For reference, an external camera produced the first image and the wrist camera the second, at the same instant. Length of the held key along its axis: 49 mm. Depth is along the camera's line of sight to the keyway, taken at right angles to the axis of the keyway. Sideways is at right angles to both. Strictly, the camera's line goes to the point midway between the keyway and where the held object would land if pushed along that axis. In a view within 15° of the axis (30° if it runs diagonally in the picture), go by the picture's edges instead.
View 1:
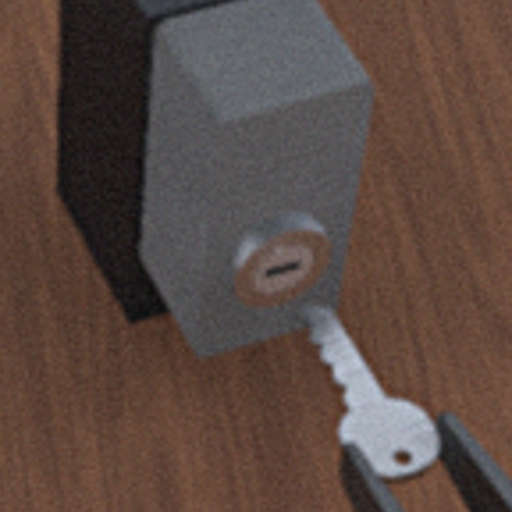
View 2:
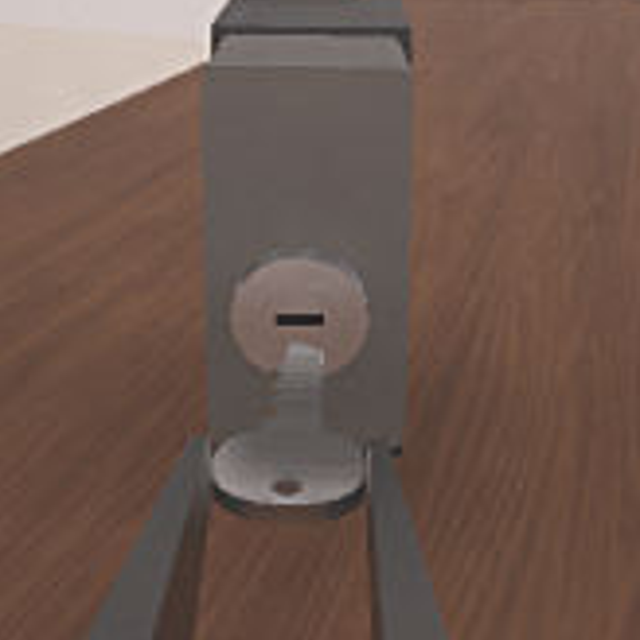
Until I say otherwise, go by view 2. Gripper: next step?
It's lined up and straight, so guide it straight in.
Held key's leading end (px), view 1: (306, 307)
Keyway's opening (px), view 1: (282, 269)
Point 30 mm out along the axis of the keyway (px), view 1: (342, 366)
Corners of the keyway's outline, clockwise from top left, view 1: (265, 270), (300, 260), (299, 267), (264, 278)
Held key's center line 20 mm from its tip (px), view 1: (347, 373)
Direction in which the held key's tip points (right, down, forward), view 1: [-0.36, -0.77, 0.53]
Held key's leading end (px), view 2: (297, 349)
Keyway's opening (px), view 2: (299, 320)
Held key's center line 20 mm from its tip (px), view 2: (293, 405)
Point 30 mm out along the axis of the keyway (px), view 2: (294, 399)
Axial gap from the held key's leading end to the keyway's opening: 12 mm
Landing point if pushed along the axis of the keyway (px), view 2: (299, 320)
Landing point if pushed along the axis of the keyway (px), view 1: (282, 269)
